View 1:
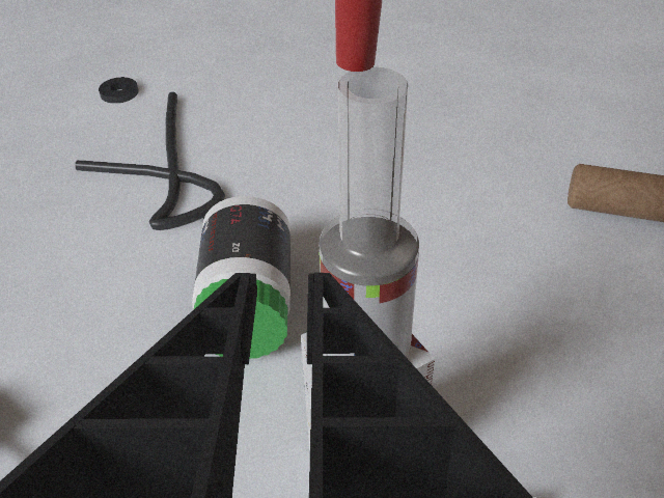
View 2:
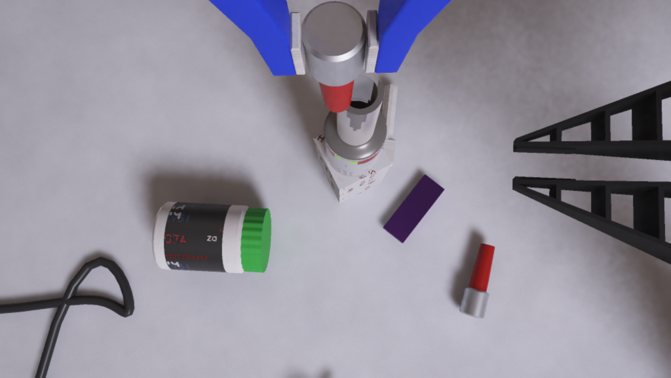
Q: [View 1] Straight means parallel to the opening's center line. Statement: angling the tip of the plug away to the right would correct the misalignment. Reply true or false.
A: true
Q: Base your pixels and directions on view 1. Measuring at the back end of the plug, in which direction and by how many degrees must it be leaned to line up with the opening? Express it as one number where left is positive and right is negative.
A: +2.4°
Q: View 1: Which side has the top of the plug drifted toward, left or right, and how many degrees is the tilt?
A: Right, 2.4°
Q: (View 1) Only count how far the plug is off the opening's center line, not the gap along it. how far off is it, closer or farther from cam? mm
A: farther, 7.2 mm
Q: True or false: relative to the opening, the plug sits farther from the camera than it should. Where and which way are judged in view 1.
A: True
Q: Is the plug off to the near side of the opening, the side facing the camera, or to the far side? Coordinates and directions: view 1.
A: far
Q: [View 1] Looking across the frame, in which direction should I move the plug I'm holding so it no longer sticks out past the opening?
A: To the right.
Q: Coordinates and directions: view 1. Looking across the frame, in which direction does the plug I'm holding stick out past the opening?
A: To the left.
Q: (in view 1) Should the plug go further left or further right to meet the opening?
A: right
